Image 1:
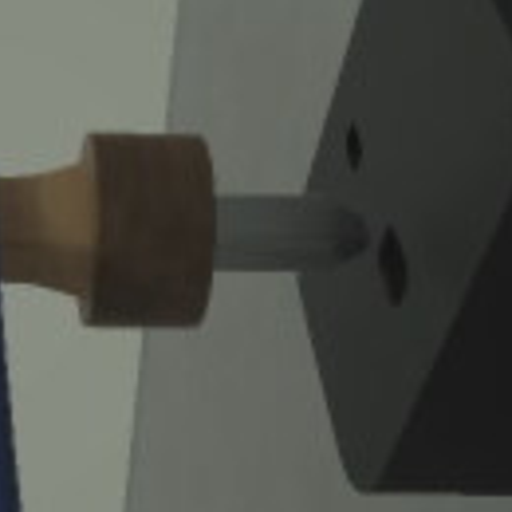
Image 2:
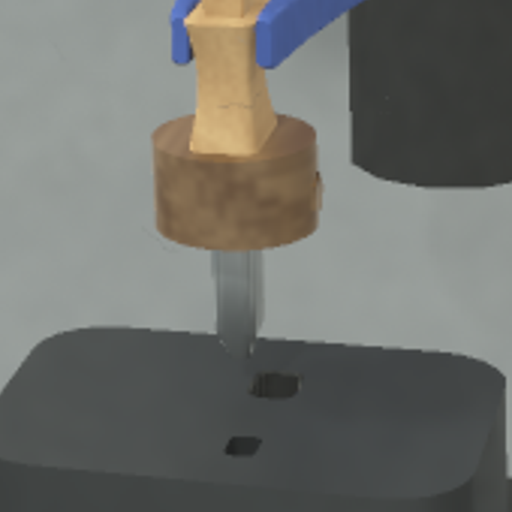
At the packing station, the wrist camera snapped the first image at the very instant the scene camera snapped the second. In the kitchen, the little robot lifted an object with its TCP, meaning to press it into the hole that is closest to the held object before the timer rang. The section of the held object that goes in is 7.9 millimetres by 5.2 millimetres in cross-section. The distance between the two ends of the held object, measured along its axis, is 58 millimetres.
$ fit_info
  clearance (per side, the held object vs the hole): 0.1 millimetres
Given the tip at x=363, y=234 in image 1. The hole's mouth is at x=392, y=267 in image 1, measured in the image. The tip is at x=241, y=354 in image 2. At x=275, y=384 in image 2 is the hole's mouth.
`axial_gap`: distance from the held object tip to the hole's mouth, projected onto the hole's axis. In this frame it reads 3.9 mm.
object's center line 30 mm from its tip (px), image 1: x=70, y=229
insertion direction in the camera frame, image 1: [1.00, 0.01, 0.02]
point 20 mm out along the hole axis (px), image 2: x=270, y=232
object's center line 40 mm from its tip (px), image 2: x=230, y=45
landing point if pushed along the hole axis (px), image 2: x=242, y=383
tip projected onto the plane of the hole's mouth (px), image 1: x=401, y=235
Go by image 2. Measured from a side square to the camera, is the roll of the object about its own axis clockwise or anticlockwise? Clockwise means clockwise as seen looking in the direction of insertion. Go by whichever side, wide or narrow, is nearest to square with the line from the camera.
clockwise
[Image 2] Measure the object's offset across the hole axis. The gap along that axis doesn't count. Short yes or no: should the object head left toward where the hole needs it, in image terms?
No
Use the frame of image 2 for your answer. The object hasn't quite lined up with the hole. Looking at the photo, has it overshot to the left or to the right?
It has overshot to the left.
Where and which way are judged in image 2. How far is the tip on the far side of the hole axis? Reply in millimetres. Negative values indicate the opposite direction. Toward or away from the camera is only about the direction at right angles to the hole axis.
0
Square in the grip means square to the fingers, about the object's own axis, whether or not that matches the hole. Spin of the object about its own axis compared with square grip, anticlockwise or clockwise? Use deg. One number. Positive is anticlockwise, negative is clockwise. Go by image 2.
0
